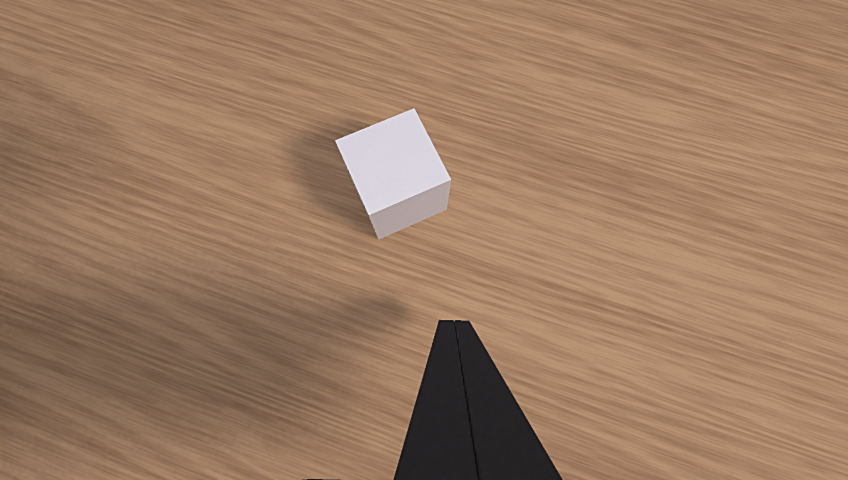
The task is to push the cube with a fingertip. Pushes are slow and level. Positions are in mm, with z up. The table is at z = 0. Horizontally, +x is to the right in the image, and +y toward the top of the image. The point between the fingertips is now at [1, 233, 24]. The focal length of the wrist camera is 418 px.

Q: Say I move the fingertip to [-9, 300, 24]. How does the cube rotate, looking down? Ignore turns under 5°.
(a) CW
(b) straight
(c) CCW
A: c

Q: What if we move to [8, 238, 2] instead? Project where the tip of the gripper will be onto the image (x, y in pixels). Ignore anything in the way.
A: [465, 319]
